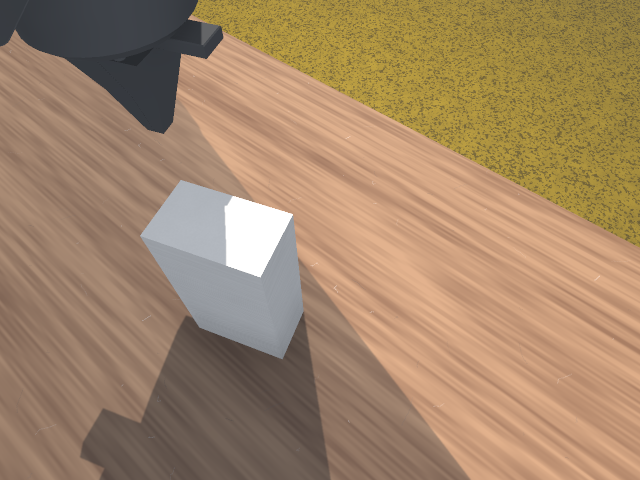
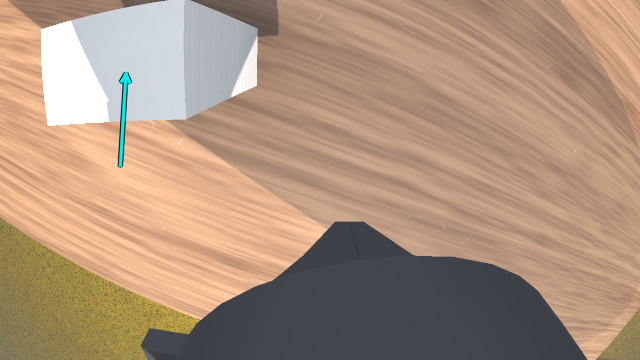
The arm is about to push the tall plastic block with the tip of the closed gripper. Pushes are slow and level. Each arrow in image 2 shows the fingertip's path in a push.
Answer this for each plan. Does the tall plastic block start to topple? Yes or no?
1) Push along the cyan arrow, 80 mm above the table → Yes
